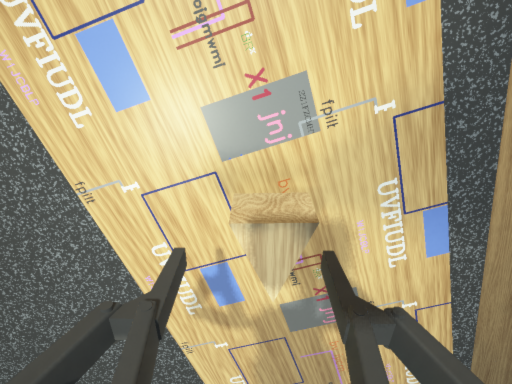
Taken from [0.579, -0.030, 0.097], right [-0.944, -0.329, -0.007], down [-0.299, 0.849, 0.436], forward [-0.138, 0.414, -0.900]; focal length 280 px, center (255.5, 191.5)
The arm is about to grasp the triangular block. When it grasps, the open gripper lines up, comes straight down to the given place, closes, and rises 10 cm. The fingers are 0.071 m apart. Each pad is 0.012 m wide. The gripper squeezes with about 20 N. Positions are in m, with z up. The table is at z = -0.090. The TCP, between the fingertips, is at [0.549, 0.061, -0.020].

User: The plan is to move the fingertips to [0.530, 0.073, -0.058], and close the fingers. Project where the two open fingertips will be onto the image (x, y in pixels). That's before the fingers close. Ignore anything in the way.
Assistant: [223, 241] and [328, 243]

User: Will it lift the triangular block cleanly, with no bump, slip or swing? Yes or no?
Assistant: Yes

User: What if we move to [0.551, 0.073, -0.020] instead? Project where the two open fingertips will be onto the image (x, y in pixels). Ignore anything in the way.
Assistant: [177, 272] and [308, 275]

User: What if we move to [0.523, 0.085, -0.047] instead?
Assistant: [226, 269] and [334, 271]

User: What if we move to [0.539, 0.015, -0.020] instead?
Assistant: [229, 188] and [383, 191]

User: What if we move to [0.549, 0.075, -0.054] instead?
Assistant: [193, 240] and [301, 242]
